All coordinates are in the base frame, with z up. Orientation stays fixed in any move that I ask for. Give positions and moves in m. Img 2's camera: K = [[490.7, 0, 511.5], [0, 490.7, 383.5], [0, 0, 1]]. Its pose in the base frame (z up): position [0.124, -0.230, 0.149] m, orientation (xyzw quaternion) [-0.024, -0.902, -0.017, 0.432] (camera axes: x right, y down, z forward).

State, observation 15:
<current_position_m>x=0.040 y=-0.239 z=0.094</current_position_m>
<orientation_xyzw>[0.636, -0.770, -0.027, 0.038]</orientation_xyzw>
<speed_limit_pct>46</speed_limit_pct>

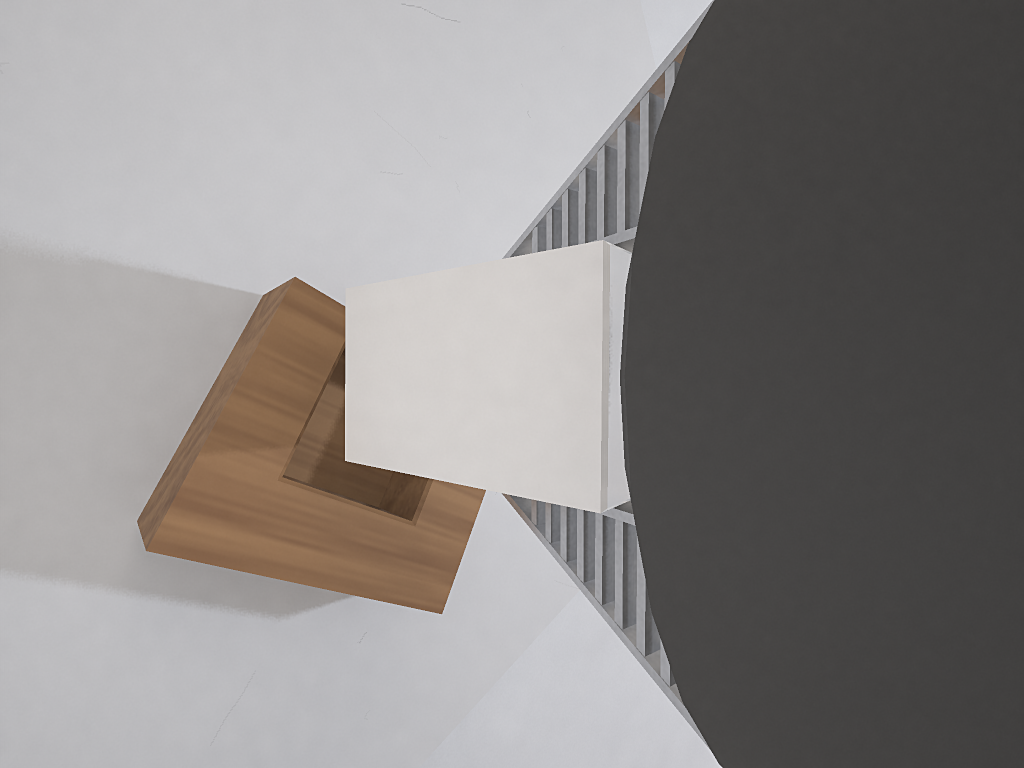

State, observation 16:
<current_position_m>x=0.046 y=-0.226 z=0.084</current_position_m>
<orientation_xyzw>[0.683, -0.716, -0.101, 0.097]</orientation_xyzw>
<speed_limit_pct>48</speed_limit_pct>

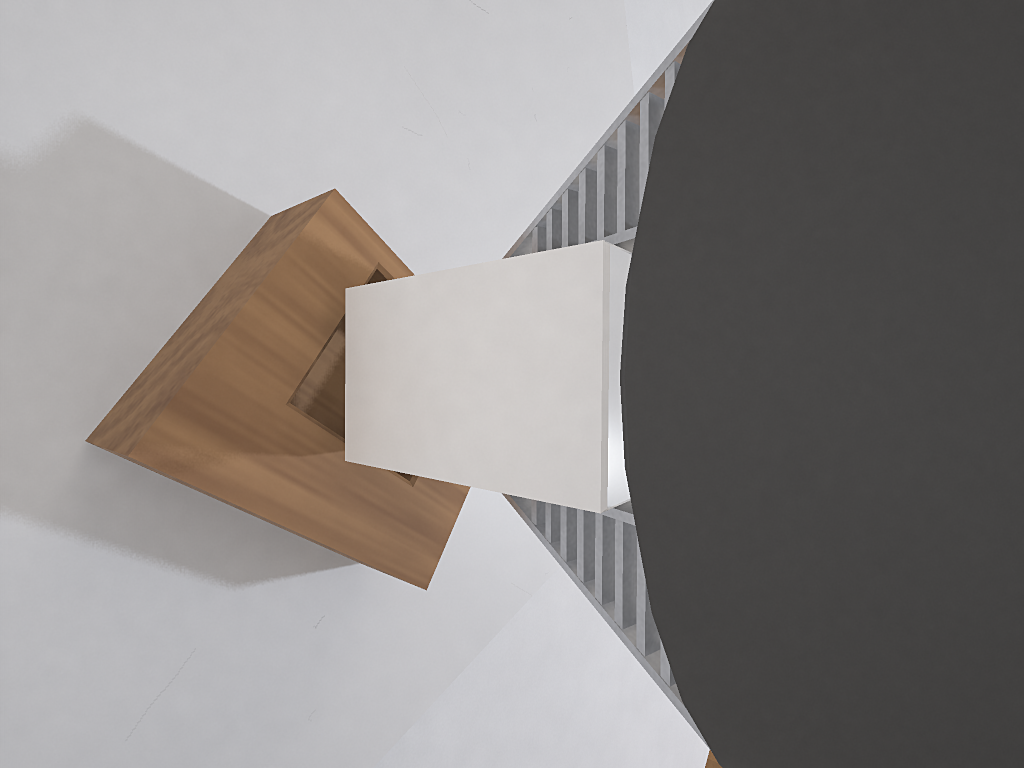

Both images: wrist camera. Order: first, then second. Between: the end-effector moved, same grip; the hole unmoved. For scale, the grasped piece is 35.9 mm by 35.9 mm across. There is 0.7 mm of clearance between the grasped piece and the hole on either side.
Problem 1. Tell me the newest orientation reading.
[0.683, -0.716, -0.101, 0.097]
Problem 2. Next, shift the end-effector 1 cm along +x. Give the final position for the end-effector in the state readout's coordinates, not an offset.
x=0.056 y=-0.226 z=0.084
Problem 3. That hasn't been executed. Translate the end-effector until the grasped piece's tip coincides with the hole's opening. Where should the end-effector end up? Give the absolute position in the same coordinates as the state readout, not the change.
x=0.047 y=-0.225 z=0.079
